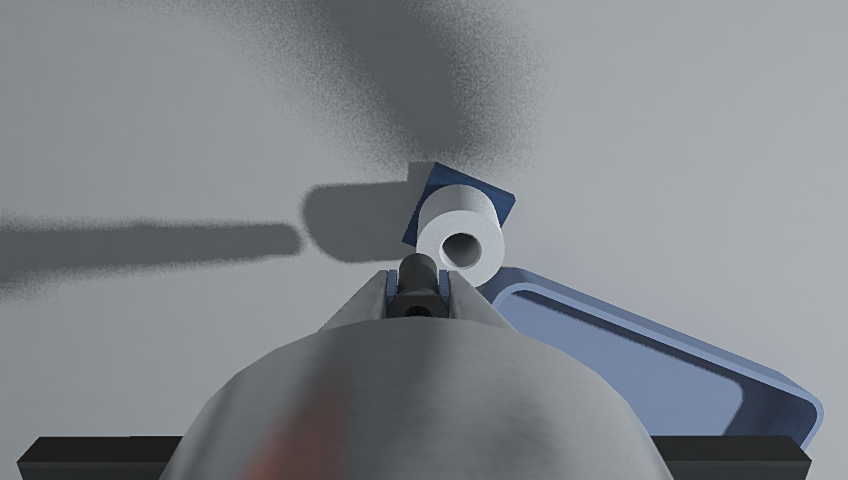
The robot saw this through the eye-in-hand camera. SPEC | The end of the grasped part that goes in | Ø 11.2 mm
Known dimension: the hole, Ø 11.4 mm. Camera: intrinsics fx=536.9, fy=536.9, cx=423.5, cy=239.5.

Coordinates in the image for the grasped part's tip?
x=418, y=270
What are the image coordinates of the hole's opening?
x=460, y=251
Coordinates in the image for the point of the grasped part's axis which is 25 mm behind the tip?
x=417, y=313
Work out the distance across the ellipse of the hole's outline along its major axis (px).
38 px
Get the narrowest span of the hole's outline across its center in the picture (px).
34 px
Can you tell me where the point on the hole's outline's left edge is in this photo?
x=441, y=251
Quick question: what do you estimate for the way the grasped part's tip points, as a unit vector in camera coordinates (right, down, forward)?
[-0.01, -0.38, 0.92]
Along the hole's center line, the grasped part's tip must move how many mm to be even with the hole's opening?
5 mm
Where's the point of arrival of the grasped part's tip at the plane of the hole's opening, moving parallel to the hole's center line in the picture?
x=418, y=263
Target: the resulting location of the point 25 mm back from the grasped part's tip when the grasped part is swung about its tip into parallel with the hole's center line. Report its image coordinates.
x=415, y=317
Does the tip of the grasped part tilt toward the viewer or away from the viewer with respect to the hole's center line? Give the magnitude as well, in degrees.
Away, 2°
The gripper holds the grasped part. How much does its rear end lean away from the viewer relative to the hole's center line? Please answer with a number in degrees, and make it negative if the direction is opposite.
-2
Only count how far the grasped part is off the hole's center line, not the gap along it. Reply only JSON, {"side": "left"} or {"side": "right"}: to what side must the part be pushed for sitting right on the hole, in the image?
{"side": "right"}
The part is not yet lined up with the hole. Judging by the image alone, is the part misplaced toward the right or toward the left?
Toward the left
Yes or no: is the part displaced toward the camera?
No
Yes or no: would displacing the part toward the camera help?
Yes
